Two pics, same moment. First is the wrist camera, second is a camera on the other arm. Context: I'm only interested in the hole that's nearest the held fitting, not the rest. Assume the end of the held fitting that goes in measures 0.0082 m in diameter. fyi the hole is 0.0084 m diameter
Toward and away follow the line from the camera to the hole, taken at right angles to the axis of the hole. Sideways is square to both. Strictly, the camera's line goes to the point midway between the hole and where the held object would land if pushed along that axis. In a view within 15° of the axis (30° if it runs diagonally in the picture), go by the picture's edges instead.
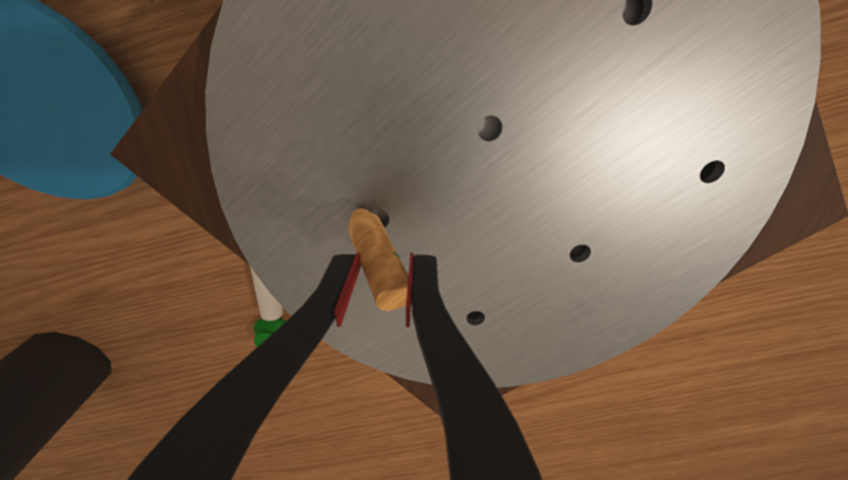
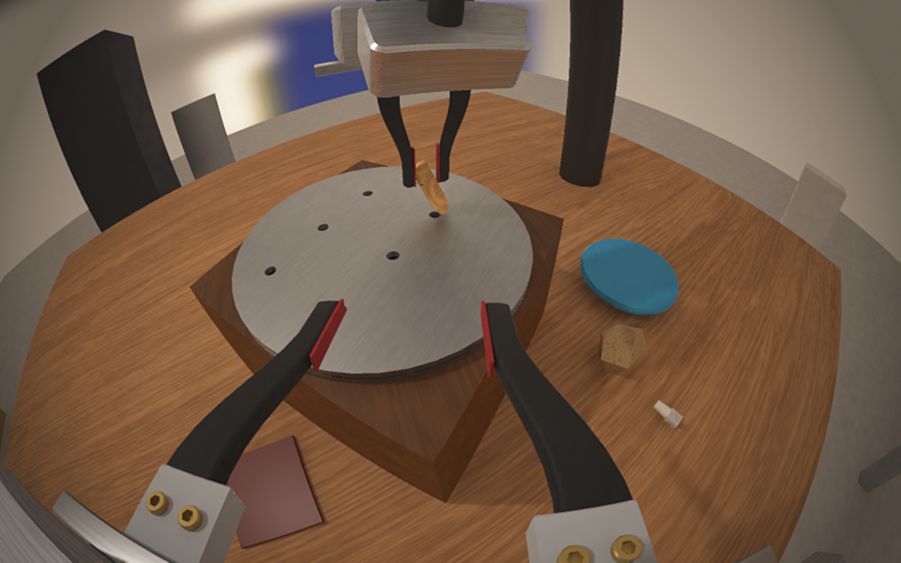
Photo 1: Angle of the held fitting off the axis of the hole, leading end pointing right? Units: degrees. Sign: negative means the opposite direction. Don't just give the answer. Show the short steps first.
Leading end at (359, 215)
30 mm back along its center line: (385, 273)
If it were straight, that would be at (340, 257)
The difference has a component of 48.3 px right
At about 3.43 px/mm, that's 48.3 / 3.43 = 14.1 mm
Its back end leans asin(14.1 / 30) = 28° that way, so its leading end points left
Answer: -28
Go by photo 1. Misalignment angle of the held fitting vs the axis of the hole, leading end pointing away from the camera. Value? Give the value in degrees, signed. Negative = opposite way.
-5
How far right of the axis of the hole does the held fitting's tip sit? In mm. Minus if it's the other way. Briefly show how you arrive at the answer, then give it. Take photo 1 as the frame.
Leading end at (359, 215), hole at (378, 219)
Gap along the axis ≈ 3.2 mm
Pushed straight in, it lands at (361, 212)
Its miss has a component of 18.5 px left
Scale that way ≈ 2.69 px/mm
Offset = 18.5 / 2.69 = 6.9 mm
Answer: -6.9
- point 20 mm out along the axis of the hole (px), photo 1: (370, 244)
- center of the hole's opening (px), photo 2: (434, 214)
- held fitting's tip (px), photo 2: (444, 211)
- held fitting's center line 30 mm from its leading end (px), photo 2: (424, 176)
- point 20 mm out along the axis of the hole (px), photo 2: (434, 190)
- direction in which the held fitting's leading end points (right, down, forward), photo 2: [0.44, 0.69, 0.57]
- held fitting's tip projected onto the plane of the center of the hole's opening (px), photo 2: (444, 215)
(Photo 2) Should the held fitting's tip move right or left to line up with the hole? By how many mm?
left, 6.9 mm
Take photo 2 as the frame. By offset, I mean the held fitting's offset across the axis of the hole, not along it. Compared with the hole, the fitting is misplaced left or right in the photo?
Right
